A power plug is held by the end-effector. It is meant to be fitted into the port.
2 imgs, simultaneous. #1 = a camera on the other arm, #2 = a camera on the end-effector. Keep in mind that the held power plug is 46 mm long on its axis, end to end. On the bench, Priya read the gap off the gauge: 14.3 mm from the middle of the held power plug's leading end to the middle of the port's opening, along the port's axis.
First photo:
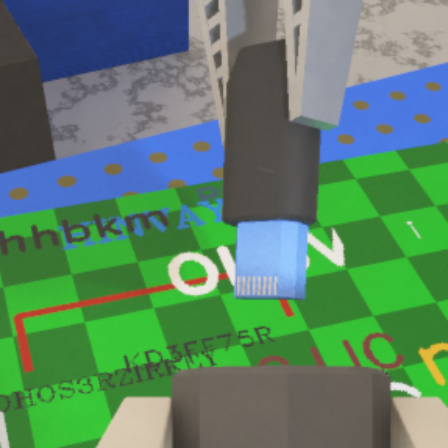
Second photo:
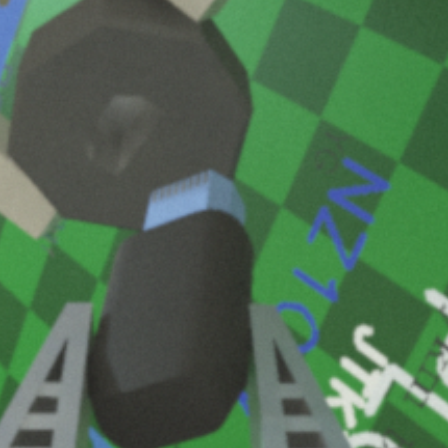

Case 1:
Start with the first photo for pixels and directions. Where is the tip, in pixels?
(265, 298)
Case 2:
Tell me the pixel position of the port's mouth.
(283, 369)
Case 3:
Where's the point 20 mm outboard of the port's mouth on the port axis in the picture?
(284, 258)
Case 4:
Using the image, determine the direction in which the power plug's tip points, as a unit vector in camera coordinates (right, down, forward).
[-0.04, 0.99, 0.10]
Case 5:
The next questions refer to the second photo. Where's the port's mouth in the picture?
(119, 132)
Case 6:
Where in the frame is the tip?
(192, 200)
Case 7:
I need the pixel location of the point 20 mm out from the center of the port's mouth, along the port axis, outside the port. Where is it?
(112, 196)
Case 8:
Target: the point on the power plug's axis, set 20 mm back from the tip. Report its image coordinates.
(181, 277)
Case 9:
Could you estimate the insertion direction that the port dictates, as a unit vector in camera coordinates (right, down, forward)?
[0.00, -0.66, 0.75]
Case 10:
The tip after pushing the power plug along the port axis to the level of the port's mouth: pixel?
(191, 155)
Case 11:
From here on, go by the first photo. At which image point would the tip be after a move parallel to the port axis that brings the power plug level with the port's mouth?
(265, 372)
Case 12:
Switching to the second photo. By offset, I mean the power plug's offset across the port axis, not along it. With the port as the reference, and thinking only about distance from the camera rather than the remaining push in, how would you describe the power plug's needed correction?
Closer to the camera
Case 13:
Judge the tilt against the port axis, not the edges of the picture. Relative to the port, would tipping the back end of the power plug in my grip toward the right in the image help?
Yes
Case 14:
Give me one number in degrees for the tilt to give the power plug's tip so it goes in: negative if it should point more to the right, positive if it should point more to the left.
+5°
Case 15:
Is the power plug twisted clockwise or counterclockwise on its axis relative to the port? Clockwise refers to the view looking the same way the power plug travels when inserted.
clockwise
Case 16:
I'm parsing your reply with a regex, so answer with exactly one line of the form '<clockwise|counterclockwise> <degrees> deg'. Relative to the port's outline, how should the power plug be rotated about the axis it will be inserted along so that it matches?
counterclockwise 30 deg
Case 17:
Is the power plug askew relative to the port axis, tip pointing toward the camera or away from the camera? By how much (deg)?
0°
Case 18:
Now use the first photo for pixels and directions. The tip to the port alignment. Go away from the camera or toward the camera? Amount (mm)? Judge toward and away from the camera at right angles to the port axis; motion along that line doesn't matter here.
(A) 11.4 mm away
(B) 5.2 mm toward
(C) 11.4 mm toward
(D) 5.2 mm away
C
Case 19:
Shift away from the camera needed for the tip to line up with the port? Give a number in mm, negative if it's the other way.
-11.4
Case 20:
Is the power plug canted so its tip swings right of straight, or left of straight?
Left
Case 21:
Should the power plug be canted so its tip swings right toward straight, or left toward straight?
Right
